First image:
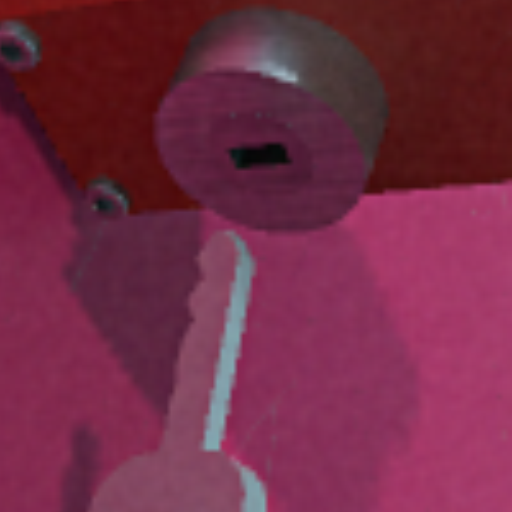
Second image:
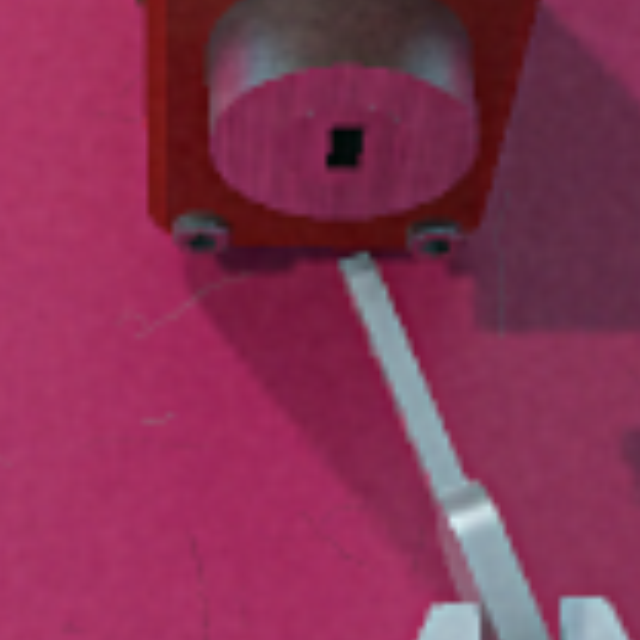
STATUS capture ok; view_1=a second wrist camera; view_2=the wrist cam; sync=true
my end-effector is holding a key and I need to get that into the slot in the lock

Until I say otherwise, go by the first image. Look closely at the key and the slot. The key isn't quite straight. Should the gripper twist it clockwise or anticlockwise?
clockwise
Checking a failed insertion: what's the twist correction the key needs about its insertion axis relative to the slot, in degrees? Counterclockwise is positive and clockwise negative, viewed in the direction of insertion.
-10°
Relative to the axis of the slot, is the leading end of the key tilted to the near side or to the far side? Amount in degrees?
14 degrees to the near side
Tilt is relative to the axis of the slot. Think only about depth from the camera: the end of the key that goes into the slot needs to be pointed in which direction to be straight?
Away from the camera
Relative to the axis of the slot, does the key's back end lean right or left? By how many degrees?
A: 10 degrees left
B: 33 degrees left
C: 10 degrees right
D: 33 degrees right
C
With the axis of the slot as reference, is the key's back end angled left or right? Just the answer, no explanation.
Right
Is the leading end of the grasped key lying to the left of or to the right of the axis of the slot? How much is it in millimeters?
0 mm
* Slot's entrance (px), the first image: (259,155)
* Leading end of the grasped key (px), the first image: (228,235)
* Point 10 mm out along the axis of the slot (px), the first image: (233,220)
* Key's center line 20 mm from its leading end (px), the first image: (194,409)
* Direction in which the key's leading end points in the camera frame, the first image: [0.17, -0.95, 0.28]
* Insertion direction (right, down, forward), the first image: [0.28, -0.81, 0.52]
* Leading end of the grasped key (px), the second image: (353,261)
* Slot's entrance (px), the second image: (345,146)
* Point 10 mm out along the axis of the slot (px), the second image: (351,240)
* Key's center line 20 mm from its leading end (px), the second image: (434,455)
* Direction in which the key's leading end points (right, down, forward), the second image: [-0.39, -0.88, 0.28]
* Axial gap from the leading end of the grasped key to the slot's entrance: 12 mm
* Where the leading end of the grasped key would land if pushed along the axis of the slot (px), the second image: (346,146)
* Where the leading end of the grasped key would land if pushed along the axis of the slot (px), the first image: (260,156)
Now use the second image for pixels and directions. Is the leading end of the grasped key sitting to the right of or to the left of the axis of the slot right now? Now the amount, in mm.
0 mm
